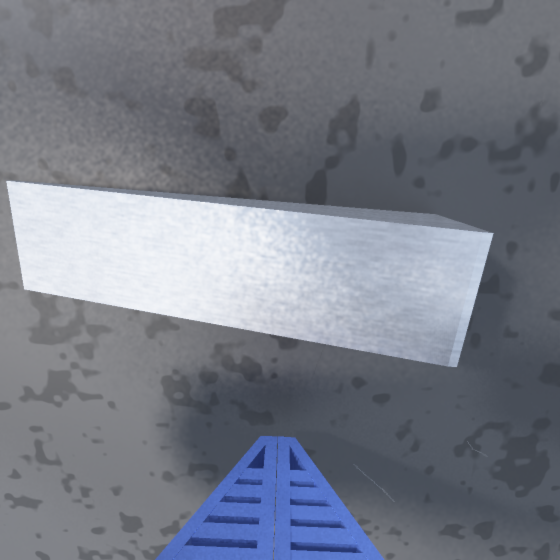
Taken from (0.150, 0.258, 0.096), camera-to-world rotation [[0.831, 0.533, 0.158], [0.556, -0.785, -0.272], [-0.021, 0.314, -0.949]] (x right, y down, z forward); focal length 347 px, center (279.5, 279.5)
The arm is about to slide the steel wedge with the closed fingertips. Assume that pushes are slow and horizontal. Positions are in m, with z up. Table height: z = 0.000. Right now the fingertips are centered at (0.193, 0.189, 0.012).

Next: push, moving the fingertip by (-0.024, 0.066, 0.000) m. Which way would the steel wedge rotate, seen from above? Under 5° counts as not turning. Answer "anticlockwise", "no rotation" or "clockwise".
anticlockwise

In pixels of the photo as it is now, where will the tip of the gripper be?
(348, 223)
